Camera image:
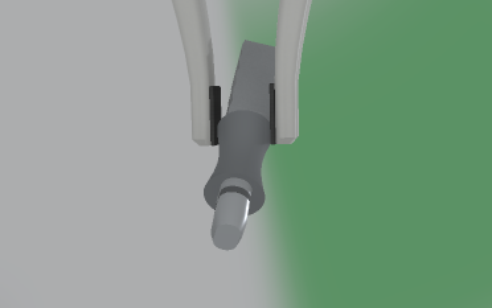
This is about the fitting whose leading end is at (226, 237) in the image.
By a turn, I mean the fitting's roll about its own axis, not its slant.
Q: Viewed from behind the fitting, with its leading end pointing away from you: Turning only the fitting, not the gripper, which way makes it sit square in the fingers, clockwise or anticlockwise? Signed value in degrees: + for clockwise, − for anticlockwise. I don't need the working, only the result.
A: 20

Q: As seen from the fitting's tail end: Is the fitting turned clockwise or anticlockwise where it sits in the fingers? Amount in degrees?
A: 20° anticlockwise
